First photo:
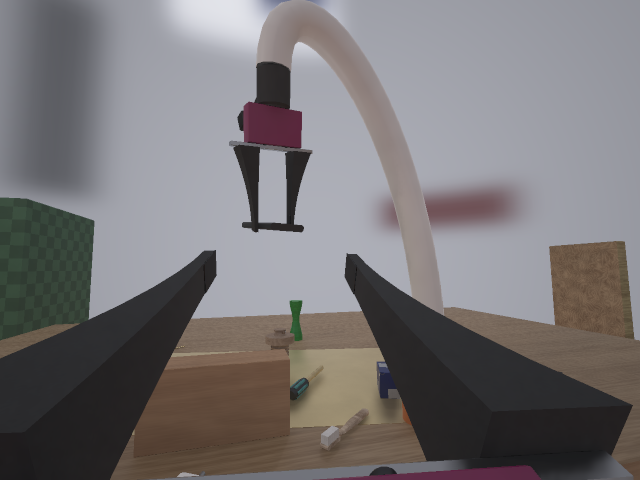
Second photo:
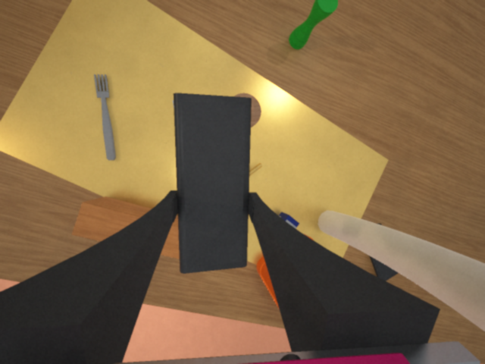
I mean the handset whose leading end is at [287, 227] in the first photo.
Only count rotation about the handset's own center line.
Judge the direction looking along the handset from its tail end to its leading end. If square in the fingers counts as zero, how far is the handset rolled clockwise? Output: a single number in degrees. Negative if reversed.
-6
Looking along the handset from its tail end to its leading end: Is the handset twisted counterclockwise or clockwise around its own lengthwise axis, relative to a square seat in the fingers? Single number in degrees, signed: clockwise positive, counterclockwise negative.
-6
